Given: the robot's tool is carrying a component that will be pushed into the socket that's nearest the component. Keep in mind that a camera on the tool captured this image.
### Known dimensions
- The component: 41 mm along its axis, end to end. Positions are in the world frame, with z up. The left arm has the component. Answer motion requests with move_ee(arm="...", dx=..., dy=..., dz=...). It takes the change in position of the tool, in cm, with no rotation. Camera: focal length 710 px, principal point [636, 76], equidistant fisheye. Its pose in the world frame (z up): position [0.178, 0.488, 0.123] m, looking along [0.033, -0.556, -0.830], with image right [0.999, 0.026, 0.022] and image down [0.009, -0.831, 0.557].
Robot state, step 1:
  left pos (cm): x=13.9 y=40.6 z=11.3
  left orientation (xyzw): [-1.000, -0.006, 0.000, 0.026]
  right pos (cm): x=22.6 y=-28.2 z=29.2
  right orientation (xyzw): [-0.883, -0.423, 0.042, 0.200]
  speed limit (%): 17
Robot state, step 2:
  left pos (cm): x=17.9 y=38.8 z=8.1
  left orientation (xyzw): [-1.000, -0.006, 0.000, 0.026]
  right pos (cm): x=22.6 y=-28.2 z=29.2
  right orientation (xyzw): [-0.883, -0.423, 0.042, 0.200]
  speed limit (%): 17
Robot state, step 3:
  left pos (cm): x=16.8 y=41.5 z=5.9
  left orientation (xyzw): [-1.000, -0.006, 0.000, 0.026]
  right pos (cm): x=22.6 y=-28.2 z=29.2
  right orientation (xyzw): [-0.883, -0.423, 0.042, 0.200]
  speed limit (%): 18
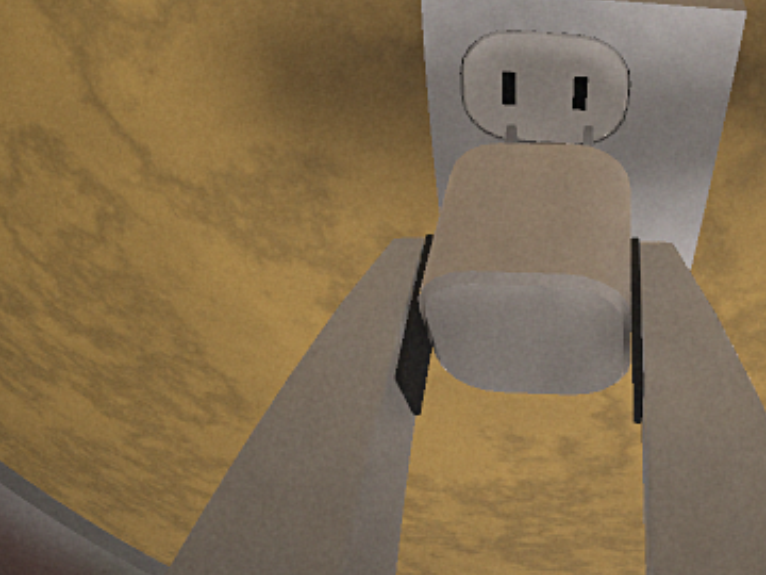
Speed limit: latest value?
18%

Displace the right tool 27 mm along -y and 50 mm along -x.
move_ee(arm="right", dx=-5.0, dy=-2.7, dz=0.0)

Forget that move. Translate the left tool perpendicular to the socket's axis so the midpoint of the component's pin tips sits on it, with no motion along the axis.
move_ee(arm="left", dx=-0.2, dy=0.2, dz=0.0)
